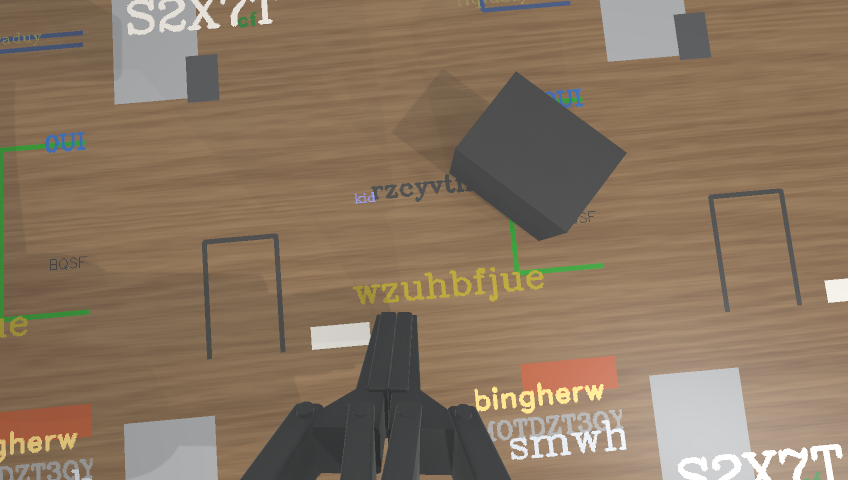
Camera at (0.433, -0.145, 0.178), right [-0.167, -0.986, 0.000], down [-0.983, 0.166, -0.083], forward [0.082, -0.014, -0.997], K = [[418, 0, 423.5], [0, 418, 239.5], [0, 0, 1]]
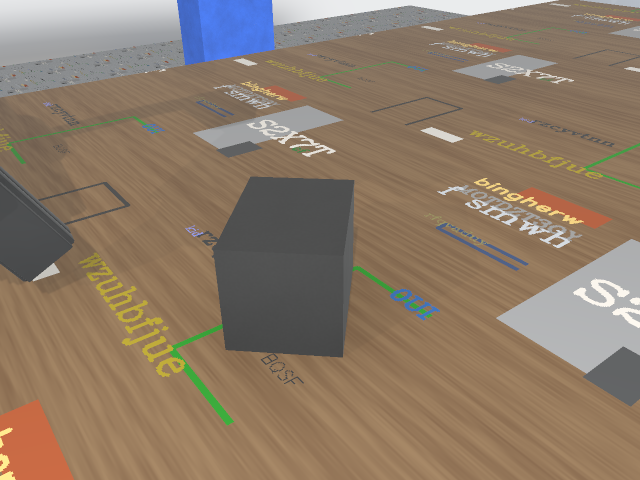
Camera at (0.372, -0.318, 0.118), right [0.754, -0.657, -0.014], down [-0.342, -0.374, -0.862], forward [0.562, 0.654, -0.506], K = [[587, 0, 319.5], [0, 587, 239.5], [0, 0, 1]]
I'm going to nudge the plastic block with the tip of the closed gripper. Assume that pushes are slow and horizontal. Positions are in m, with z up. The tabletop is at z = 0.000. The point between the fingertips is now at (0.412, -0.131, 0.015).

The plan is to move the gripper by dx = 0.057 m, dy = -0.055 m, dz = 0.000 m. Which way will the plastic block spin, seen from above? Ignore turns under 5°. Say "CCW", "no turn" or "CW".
CW
